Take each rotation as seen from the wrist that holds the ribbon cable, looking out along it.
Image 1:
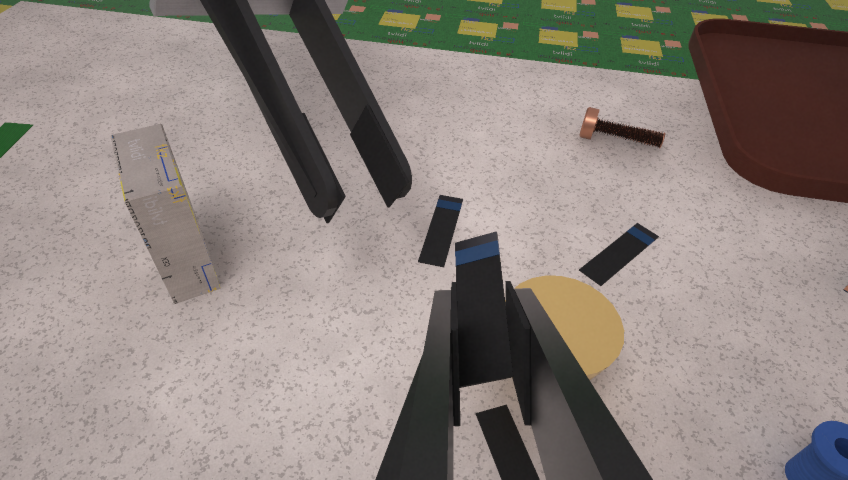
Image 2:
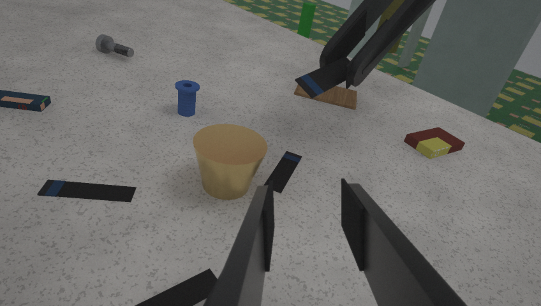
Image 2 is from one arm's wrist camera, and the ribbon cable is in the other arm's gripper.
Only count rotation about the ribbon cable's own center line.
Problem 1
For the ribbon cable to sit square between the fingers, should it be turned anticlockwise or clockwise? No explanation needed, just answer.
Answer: Clockwise
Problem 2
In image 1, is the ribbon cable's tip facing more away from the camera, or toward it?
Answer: Away
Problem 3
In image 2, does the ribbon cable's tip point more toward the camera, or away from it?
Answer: Toward
